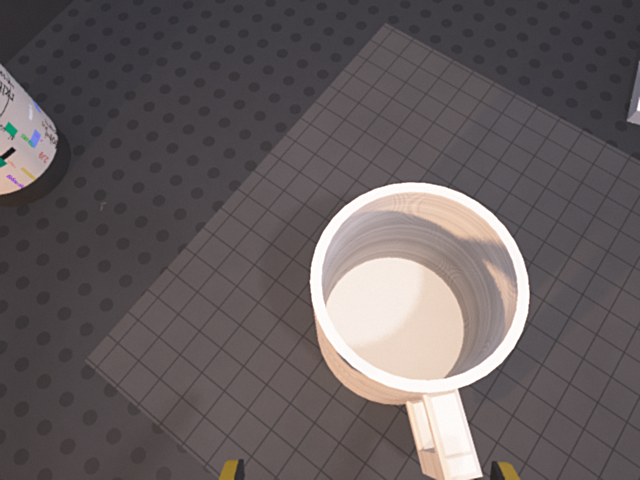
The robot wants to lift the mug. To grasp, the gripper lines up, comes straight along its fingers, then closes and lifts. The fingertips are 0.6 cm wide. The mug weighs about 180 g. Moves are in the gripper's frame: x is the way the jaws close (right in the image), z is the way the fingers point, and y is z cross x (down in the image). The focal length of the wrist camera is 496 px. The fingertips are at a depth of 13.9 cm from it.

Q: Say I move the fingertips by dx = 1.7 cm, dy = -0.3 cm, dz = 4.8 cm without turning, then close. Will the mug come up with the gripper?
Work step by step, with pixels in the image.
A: Open fingertips: (311, 363) and (499, 363)
Their height above the table: 5.6 cm
Way in: clear.
The fingers overlap it by 2.2 cm from their tips.
Width at the pads: 5.5 cm
Once gripped, the pads press on it head-on.
Weight: about 180 g
Center of mass: (405, 323)
The pads can hold that.
Answer: Yes

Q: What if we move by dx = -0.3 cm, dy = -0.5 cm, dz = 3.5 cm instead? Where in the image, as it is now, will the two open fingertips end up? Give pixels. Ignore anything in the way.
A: (252, 378) and (452, 378)
